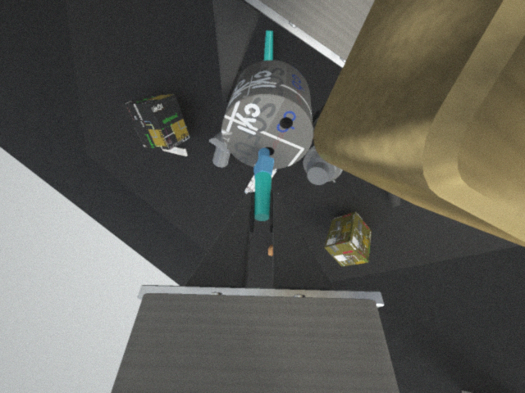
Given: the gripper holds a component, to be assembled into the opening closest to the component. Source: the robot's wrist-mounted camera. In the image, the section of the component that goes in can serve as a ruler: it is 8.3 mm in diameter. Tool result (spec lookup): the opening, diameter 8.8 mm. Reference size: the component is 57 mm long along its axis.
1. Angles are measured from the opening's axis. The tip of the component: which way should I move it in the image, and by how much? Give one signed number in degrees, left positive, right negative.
-4°

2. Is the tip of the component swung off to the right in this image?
No.

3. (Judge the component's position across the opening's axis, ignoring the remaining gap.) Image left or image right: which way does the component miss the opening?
Image left

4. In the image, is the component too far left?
Yes
